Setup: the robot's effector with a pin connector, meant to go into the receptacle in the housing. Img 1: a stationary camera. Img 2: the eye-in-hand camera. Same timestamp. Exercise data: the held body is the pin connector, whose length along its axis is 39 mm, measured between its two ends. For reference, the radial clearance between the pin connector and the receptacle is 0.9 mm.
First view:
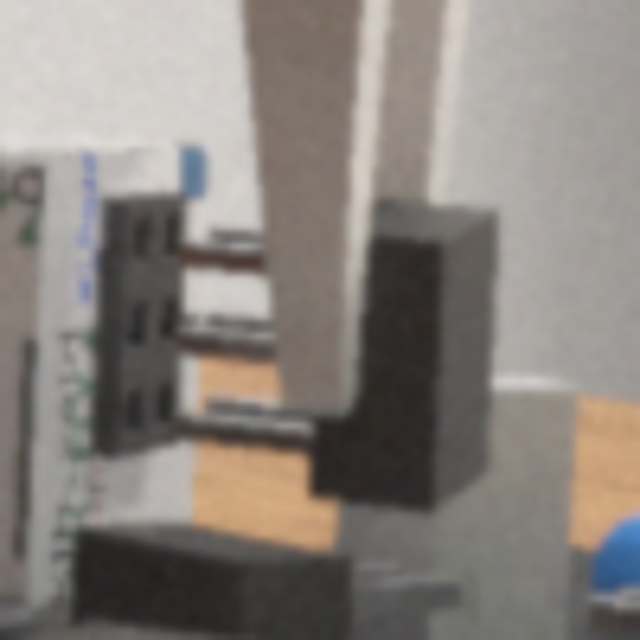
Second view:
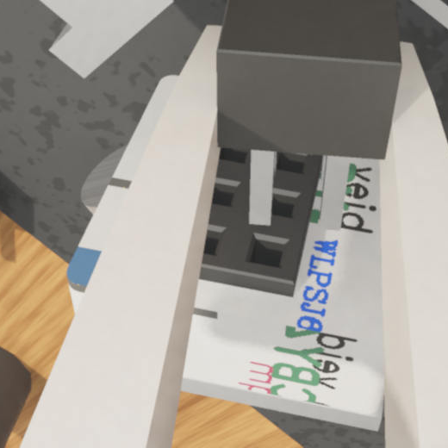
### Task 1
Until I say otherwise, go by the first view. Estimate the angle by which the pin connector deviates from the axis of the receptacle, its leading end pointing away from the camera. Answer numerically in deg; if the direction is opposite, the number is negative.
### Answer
-1
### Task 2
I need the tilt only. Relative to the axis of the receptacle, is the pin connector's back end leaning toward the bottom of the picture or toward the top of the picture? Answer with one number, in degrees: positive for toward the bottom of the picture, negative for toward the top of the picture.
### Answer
+2
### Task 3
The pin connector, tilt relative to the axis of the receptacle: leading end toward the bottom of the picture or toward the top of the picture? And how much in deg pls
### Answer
Up, 2 degrees
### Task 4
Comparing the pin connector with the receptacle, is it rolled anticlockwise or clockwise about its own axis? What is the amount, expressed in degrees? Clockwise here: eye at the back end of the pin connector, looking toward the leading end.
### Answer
Anticlockwise, 7 degrees
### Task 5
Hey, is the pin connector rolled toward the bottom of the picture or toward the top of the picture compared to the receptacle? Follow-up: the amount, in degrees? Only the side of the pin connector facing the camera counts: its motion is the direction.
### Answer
Down, 7 degrees
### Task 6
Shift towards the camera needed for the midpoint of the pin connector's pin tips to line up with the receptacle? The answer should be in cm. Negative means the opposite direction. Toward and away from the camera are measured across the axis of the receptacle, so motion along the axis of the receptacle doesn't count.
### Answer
-0.9
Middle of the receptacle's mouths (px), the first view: [154, 324]
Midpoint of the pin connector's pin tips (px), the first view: [195, 331]
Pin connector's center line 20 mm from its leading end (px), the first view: [333, 346]
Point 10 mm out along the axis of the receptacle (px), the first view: [221, 329]
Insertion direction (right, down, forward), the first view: [-0.91, -0.08, 0.41]
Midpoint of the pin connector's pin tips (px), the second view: [298, 171]
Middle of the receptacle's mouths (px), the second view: [249, 196]
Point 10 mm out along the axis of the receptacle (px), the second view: [251, 160]
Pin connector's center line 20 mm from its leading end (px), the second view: [305, 85]
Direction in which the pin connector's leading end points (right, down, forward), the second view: [-0.05, 0.75, 0.66]
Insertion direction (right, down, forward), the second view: [-0.07, 0.73, 0.68]
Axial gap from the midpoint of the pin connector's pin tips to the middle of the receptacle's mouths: 1.0 cm
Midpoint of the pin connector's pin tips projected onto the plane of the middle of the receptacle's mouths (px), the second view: [294, 205]
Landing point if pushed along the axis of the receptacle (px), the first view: [131, 327]
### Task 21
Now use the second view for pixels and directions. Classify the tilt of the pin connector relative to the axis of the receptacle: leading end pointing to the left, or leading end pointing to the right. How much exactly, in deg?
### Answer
Right, 1 degree
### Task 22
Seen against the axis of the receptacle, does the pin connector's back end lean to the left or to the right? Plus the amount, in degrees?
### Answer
Left, 1 degree
